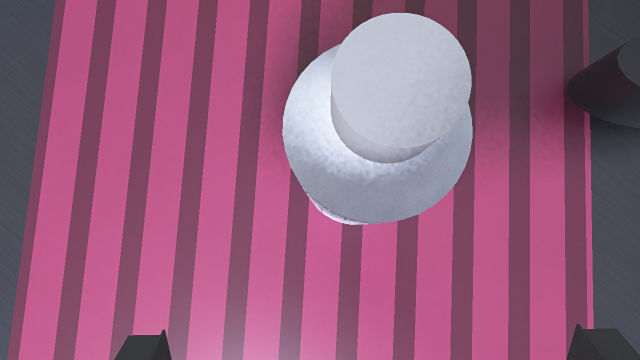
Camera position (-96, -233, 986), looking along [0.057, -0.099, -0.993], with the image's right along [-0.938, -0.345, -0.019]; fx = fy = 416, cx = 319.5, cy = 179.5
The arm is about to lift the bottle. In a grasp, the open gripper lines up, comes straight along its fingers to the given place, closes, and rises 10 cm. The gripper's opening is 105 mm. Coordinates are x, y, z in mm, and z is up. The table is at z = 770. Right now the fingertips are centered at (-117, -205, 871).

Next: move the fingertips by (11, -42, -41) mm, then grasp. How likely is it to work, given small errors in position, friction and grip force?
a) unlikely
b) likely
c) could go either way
c
